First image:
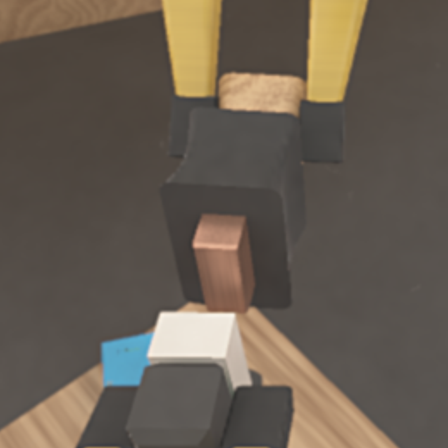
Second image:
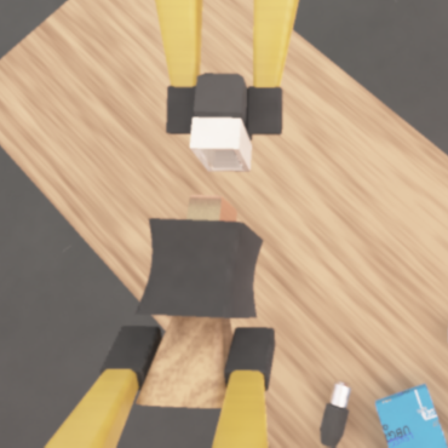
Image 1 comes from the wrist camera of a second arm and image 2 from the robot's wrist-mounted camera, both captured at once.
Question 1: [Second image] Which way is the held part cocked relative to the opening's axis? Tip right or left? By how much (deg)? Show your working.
Tip at [215, 202]
50 mm back along its center line: [193, 393]
If it were straight, that would be at [199, 393]
The difference has a component of 5.9 px left
At about 3.95 px/mm, that's 5.9 / 3.95 = 1.5 mm
Its tail end leans asin(1.5 / 50) = 2° that way, so its tip points right
=> right, 2°
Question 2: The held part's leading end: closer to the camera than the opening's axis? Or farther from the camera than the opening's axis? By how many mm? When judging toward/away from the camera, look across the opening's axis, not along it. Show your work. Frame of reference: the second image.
The second image: tip at [215, 202], opening at [222, 160]
The first image: tip at [221, 281], opening at [209, 354]
Let g be the gap along the axis, d the offset away from the second image's camera, and s the offset to the right in the second image
s ≈ -1.1 mm
In the second image it looks 12.2 mm out along the axis: 0.97 g + 0.25 d = 12.2
In the first image it looks 14.3 mm out along the axis: 0.86 g - 0.46 d - 0.24 s = 14.3
Solving: g = 13.8 mm, d = -4.7 mm
=> closer, 4.7 mm
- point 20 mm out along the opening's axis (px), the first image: [229, 272]
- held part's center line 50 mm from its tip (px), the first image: [266, 120]
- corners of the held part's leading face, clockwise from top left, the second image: [191, 194], [221, 195], [236, 209], [209, 208]
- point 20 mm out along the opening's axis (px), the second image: [217, 226]
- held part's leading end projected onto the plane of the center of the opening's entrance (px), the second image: [218, 156]
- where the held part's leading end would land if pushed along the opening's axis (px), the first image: [206, 340]
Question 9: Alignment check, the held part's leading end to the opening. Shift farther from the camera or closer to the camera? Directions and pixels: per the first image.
farther
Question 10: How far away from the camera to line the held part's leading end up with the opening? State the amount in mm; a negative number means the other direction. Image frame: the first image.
4.6
